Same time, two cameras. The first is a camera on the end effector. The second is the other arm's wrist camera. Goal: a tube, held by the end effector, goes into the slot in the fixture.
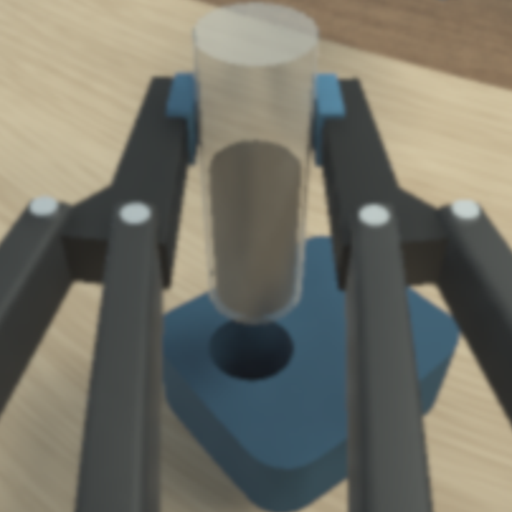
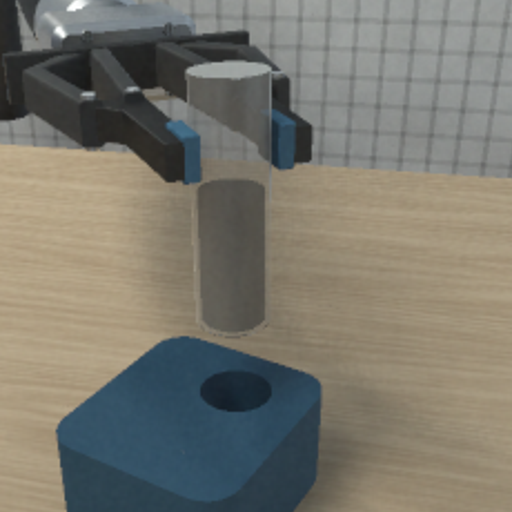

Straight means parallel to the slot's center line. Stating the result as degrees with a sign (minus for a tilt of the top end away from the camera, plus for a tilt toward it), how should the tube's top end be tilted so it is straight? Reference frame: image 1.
-3°

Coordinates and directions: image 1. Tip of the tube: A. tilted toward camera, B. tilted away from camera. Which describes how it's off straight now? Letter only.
B
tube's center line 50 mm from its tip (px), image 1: x=255, y=156
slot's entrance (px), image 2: x=235, y=390
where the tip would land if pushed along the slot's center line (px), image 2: x=233, y=391
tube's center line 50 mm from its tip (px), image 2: x=230, y=177
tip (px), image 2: x=233, y=321
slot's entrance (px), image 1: x=251, y=347
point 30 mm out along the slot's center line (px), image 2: x=236, y=316
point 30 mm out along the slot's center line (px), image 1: x=251, y=286

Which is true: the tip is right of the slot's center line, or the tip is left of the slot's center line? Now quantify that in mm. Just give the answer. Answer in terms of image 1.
right, 1 mm
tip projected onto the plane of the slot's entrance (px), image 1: x=254, y=347
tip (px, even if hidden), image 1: x=255, y=289
